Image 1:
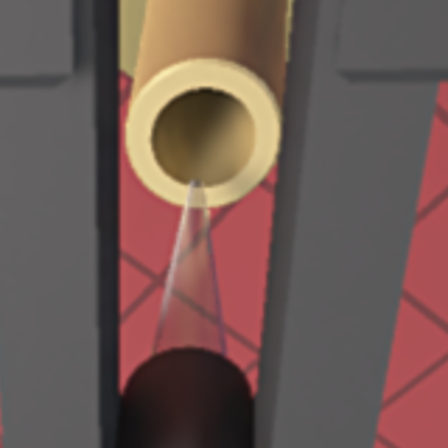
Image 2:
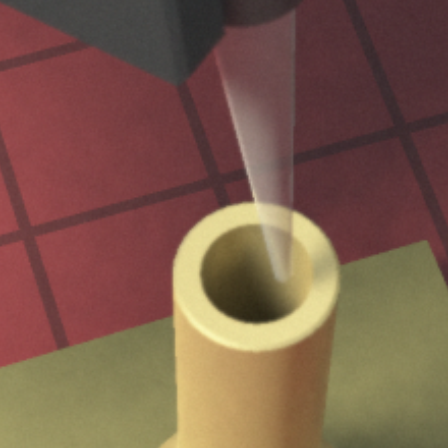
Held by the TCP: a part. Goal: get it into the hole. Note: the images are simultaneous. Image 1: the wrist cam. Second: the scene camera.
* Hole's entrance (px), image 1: (202, 139)
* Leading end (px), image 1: (196, 186)
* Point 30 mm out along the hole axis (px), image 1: (184, 312)
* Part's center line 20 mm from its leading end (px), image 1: (192, 274)
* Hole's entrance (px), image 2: (256, 273)
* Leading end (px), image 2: (283, 274)
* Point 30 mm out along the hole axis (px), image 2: (263, 113)
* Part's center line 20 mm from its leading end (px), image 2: (267, 151)
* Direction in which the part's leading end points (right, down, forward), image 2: [0.12, 0.49, 0.86]
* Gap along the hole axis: 3.7 mm
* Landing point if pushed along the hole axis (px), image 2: (282, 292)
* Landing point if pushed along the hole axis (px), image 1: (198, 167)
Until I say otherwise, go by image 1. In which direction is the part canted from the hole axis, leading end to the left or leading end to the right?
Left
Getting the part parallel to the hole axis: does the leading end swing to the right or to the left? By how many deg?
2° right
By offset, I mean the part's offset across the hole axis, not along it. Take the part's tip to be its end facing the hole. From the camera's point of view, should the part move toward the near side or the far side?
Toward the near side.
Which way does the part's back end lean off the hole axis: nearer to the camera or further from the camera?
Nearer
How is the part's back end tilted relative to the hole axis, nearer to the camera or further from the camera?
Nearer
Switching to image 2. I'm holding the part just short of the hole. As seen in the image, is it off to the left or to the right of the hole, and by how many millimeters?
To the right, 2.7 mm
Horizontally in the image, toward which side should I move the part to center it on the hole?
The left.
